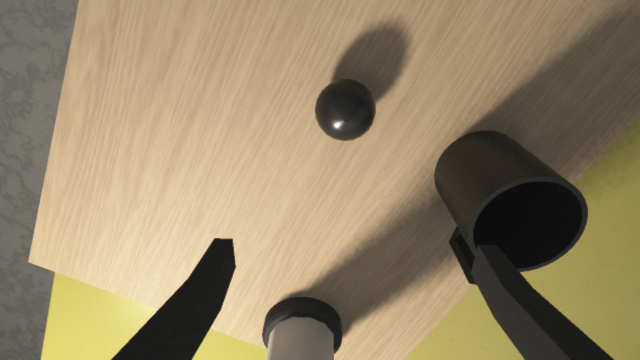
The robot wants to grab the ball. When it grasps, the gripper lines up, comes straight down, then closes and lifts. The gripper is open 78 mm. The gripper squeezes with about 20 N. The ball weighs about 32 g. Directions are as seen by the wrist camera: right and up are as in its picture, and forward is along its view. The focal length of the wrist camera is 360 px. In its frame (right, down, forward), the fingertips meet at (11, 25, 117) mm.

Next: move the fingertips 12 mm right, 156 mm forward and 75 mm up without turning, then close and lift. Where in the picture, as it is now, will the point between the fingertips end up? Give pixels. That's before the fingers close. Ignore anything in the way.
(350, 113)

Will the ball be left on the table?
No
